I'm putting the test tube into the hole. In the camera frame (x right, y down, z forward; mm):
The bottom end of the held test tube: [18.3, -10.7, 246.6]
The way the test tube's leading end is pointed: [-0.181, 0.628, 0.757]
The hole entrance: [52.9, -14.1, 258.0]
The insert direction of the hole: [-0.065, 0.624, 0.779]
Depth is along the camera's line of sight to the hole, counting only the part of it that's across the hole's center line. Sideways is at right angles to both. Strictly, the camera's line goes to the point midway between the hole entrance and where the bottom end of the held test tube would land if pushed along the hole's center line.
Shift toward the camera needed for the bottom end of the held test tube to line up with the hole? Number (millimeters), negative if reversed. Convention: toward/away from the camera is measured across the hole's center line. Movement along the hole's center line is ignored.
-19

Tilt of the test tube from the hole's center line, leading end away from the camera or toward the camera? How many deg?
toward, 3°

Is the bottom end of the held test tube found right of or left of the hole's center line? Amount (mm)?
left, 31 mm

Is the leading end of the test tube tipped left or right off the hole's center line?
left
